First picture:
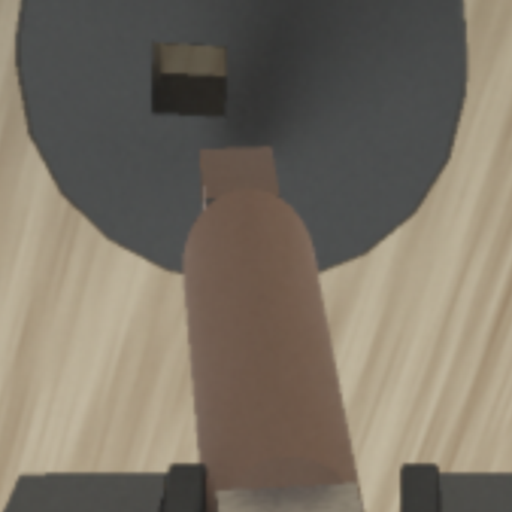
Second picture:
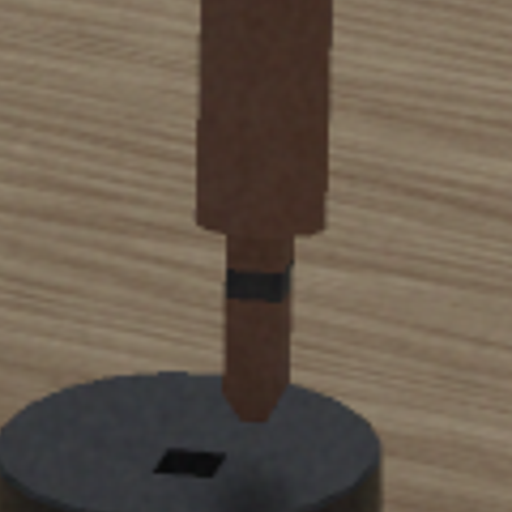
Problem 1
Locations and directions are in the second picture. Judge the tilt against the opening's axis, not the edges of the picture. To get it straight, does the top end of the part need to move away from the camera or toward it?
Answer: Toward
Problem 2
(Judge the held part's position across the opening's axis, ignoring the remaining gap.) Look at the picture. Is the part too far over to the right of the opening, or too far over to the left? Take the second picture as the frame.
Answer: right
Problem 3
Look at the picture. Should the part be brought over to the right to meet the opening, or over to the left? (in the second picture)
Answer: left
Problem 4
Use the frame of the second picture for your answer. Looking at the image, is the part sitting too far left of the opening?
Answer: No
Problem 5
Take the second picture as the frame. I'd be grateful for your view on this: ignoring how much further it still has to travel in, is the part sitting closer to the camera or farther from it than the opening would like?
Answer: farther
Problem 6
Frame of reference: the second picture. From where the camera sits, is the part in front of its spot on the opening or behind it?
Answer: behind
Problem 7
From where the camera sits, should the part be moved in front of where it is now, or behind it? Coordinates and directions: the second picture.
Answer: in front
